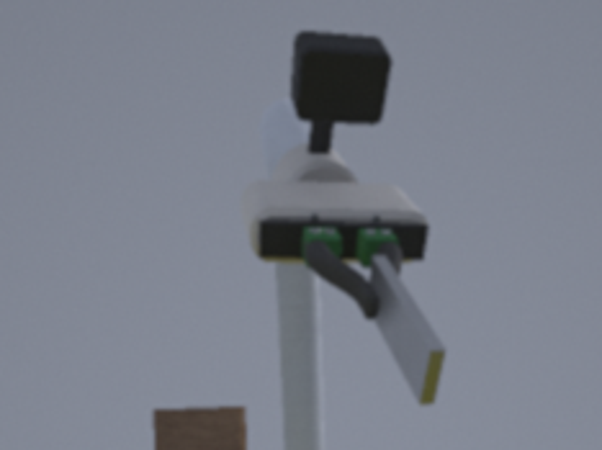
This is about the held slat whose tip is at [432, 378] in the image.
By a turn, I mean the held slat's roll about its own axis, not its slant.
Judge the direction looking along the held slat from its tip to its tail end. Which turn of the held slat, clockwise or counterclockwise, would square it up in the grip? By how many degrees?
0.0°

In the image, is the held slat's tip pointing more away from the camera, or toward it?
toward
